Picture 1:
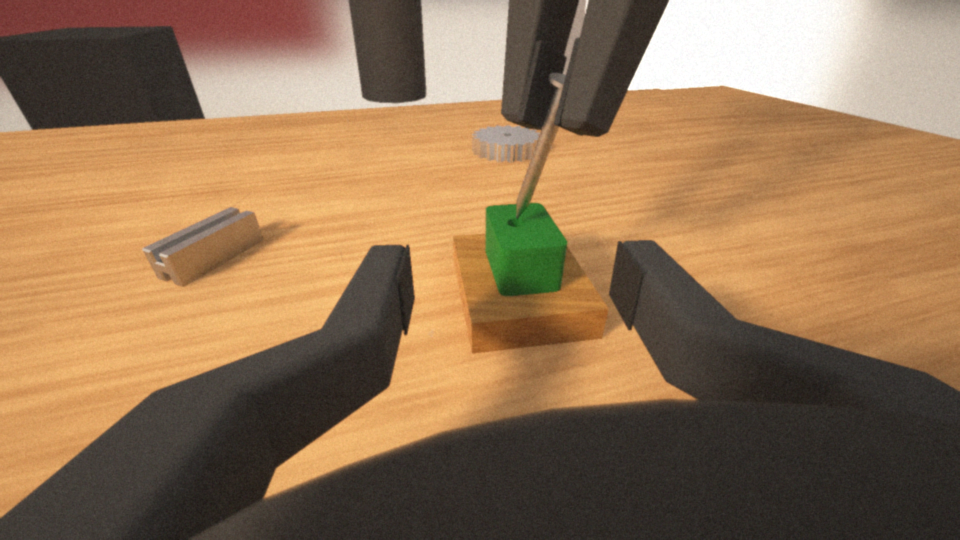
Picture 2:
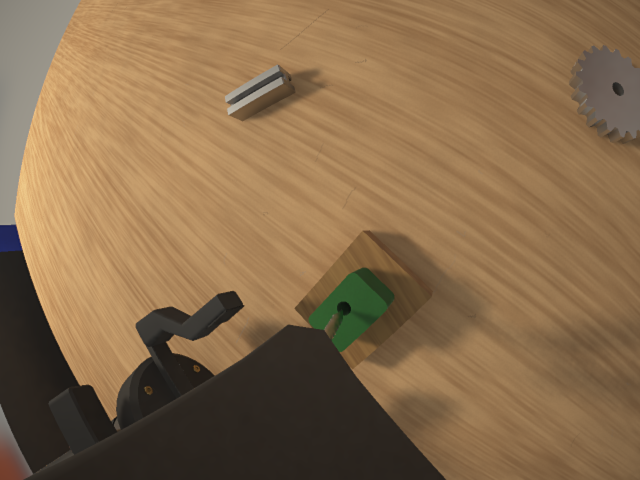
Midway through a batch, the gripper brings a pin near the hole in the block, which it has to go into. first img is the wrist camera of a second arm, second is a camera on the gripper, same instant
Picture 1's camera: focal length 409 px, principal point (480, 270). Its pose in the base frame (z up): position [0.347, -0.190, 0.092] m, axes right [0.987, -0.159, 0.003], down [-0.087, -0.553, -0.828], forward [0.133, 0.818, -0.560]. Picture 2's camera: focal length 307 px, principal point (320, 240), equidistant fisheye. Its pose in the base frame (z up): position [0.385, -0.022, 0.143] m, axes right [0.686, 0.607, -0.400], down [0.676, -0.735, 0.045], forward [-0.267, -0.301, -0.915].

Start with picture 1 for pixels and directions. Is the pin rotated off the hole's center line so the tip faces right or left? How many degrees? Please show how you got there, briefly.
Tip at (517, 218)
30 mm back along its center line: (549, 131)
If it were straight, that would be at (522, 123)
The difference has a component of 26.4 px right
At about 3.6 px/mm, that's 26.4 / 3.6 = 7.3 mm
Its rear end leans asin(7.3 / 30) = 14° that way, so its tip points left
Answer: left, 14°

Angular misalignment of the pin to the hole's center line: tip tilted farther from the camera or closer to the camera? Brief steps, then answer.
If it were straight, the pin would be seen about 63° from end-on
It's seen about 57° from end-on
Its rear end leans 63 - 57 = 6° closer to the camera, so its tip points farther from the camera
Answer: farther
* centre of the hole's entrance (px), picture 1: (516, 222)
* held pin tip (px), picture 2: (342, 310)
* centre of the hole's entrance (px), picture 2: (343, 308)
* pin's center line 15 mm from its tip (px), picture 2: (330, 331)
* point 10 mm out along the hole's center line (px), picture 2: (335, 315)
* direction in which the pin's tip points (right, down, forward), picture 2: [0.35, -0.31, 0.88]
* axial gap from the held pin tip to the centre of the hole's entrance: 1.7 mm
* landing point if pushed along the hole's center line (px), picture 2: (343, 309)
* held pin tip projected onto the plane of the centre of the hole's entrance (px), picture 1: (516, 223)

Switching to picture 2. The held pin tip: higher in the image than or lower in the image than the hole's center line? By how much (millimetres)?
lower, 0.3 mm
